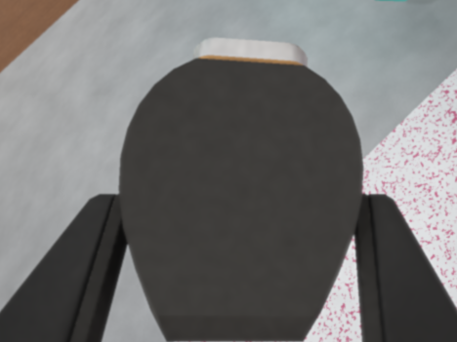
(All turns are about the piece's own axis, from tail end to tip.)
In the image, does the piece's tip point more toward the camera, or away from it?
away
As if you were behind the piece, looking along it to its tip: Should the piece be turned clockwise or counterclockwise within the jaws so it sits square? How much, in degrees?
7° counterclockwise
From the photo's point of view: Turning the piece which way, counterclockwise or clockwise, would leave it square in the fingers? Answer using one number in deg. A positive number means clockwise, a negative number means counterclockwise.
-7
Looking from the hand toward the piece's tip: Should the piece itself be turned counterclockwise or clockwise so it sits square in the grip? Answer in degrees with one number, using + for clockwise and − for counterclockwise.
-7
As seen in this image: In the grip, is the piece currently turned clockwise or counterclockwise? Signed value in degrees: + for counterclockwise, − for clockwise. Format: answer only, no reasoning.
-7
